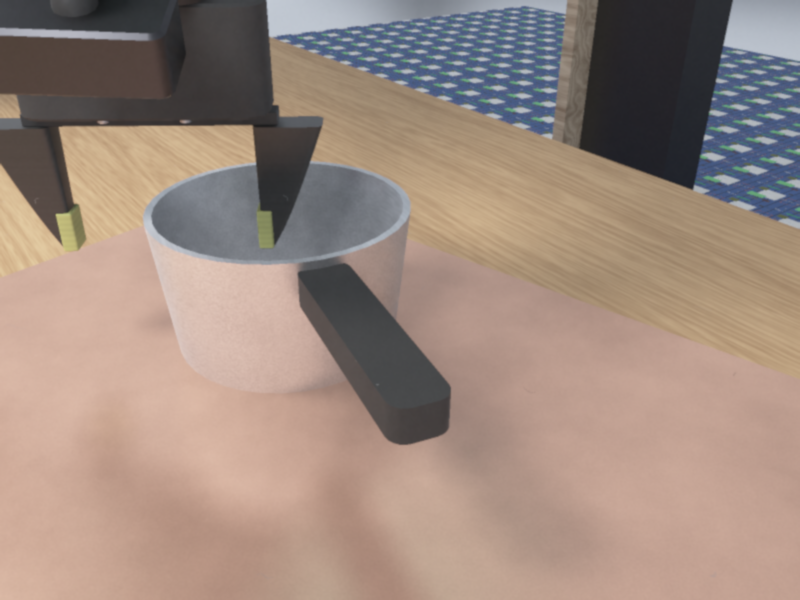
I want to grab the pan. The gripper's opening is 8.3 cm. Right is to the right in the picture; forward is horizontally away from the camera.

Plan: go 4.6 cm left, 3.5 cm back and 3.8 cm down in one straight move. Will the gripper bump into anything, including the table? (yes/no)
yes
